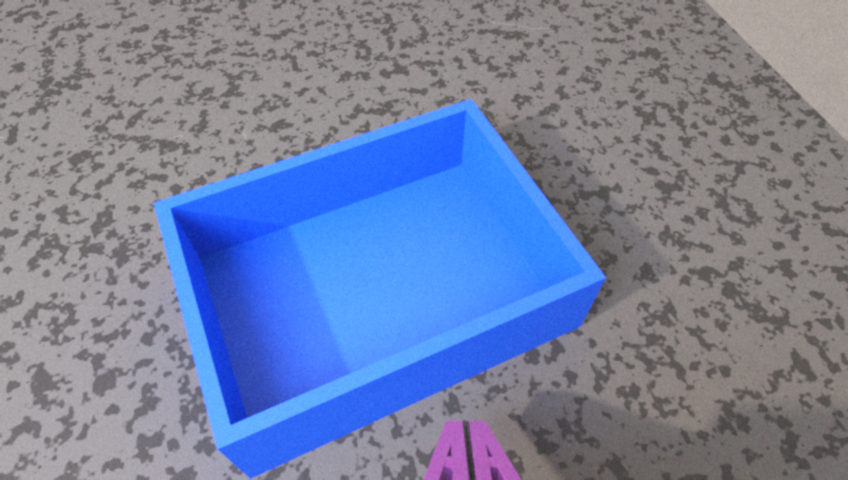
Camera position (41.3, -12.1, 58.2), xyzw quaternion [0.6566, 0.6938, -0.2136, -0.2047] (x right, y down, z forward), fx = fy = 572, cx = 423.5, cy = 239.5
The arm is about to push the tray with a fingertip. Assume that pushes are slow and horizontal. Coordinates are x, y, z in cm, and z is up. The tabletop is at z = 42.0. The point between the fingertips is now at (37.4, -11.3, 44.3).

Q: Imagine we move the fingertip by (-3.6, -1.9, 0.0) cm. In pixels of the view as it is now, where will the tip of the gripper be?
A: (397, 299)

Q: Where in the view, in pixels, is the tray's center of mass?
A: (374, 274)

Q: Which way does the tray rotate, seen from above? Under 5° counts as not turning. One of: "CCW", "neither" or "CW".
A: neither
